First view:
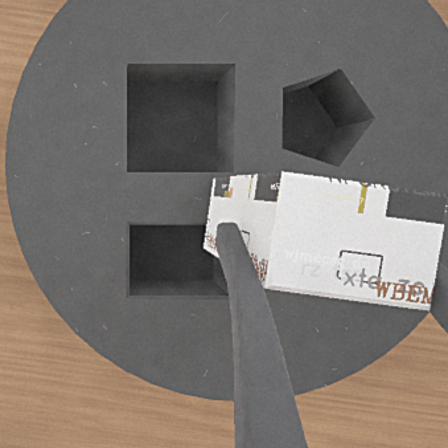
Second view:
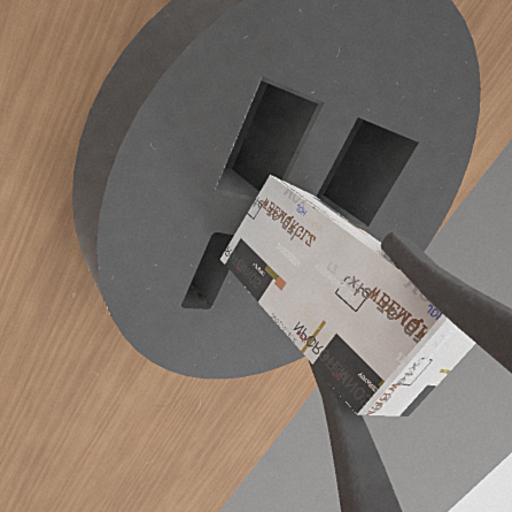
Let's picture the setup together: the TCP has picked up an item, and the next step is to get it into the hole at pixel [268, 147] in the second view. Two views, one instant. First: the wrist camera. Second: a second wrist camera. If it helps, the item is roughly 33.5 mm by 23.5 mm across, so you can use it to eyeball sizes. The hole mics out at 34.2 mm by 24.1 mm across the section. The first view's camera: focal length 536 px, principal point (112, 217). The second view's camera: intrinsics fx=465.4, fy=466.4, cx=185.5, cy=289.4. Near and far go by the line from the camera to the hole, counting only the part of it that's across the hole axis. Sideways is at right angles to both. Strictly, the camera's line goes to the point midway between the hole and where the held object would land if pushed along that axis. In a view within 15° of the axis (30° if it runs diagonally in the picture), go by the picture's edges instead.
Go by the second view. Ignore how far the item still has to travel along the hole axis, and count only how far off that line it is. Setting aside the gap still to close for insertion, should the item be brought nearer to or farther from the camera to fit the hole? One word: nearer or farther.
nearer
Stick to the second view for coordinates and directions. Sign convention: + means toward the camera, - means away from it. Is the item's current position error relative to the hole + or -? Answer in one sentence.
The error is -.
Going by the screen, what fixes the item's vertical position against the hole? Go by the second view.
Bring it higher
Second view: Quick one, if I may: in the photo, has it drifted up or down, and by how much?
Down, 20.6 mm
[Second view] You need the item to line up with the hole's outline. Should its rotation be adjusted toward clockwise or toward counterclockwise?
It should be adjusted toward counterclockwise.
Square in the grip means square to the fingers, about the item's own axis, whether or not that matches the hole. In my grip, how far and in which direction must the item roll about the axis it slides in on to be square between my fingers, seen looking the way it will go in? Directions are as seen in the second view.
8° counterclockwise
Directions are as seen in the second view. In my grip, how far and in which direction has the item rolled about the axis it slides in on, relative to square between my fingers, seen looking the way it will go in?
8° clockwise
